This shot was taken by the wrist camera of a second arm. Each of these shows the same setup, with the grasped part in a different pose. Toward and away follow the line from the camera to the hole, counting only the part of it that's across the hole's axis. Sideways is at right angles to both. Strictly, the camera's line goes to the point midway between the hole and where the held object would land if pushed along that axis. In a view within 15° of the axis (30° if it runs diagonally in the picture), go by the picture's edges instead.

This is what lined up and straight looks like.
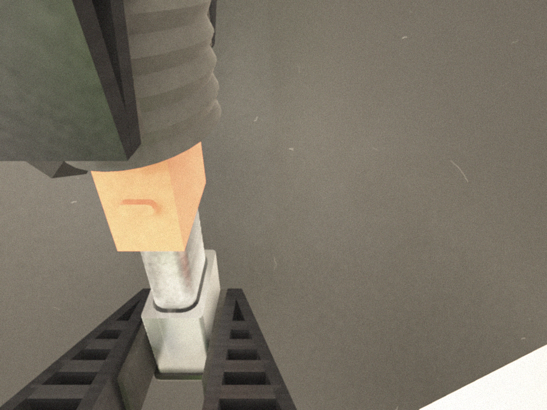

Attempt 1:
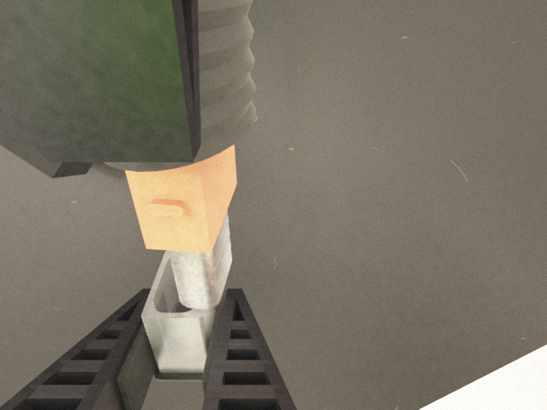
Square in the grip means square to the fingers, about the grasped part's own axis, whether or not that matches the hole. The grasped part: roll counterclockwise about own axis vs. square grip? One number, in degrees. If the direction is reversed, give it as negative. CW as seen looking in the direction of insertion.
-6

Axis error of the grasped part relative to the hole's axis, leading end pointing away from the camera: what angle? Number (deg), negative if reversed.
0

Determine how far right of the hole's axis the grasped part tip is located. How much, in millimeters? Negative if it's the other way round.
6.3
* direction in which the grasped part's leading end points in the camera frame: [0.00, 0.83, 0.56]
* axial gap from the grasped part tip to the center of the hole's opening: 0.2 mm

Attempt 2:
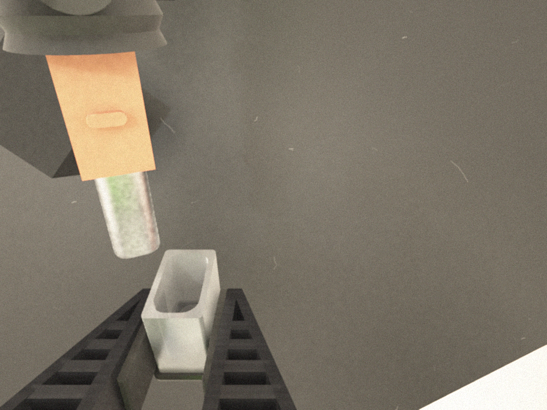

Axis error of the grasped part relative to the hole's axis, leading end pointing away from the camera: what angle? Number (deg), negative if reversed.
-5

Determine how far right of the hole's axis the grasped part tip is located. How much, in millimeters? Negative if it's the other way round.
-8.2
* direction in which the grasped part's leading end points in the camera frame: [0.00, 0.87, 0.49]
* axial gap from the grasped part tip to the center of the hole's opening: 12.1 mm
